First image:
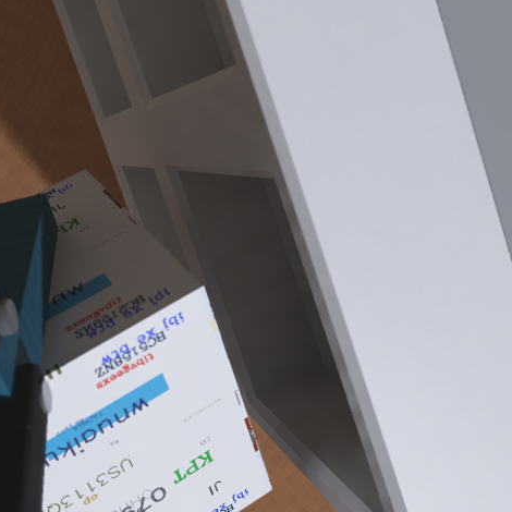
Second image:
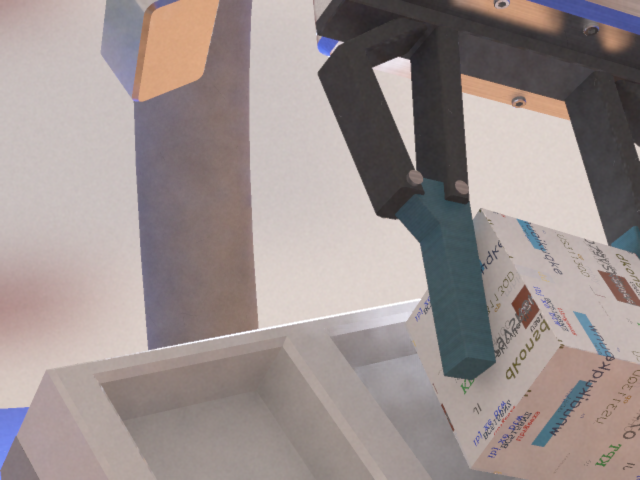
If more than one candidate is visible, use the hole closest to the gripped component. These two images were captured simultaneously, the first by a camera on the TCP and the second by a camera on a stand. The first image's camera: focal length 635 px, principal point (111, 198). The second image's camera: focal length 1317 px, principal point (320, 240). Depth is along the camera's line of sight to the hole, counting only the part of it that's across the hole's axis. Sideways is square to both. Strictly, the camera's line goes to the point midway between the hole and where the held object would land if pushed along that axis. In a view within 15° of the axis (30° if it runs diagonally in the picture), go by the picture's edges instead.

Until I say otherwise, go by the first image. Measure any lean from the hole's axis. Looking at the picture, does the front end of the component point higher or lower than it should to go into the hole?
higher
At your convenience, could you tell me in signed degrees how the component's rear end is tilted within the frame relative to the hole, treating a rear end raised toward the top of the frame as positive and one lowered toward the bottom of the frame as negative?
-7°
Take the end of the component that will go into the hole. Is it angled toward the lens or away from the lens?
Away from the lens
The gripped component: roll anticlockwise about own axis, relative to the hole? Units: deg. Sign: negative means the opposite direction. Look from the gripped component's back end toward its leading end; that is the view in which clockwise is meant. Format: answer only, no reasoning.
-23
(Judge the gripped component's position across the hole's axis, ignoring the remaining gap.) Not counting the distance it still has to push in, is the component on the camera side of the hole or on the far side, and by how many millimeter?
On the far side, 16.7 mm.
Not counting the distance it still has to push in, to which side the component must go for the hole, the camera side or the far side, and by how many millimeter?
To the camera side, 16.7 mm.
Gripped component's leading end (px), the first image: (172, 317)
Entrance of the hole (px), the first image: (257, 320)
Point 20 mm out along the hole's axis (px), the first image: (166, 358)
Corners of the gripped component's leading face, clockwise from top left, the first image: (85, 168), (204, 285), (272, 489), (154, 335)
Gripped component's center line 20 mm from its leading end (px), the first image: (96, 361)
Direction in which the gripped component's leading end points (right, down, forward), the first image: [0.87, -0.46, 0.18]
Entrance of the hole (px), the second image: (461, 392)
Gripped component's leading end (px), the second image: (517, 410)
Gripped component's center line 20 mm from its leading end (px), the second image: (553, 360)
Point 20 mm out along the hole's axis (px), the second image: (493, 348)
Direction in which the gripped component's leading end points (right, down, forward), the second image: [-0.45, 0.77, 0.46]
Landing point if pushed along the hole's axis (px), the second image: (494, 439)
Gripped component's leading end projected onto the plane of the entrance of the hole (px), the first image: (225, 295)
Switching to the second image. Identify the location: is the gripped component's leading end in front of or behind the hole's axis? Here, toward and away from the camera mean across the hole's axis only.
In front
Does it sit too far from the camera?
No.
